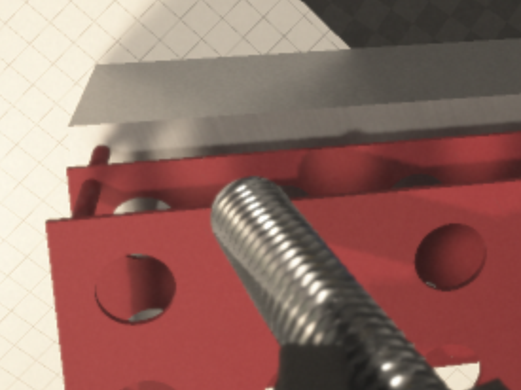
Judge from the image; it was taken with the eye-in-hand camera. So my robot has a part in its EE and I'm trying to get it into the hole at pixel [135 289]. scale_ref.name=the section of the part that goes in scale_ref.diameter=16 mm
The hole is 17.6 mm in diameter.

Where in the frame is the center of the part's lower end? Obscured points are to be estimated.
(247, 211)

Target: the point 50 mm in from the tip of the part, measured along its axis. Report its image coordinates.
(361, 371)

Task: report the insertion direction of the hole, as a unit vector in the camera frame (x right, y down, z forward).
[-0.15, -0.24, 0.96]

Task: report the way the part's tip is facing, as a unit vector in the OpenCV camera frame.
[-0.39, -0.23, 0.89]

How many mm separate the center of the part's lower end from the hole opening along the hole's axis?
13.2 mm

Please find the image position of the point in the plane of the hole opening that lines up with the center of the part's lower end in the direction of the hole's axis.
(242, 182)

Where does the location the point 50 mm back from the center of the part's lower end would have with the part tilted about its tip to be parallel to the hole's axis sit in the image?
(273, 385)

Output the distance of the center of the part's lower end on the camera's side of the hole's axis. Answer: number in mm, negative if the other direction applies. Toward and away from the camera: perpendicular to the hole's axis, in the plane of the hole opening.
24.9

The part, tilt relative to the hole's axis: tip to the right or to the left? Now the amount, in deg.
Left, 14°

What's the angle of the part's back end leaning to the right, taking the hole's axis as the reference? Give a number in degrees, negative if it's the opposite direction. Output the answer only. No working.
14

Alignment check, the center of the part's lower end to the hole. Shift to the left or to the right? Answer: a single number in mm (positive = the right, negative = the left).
-22.8

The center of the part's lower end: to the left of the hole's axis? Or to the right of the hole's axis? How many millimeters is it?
Right, 22.8 mm
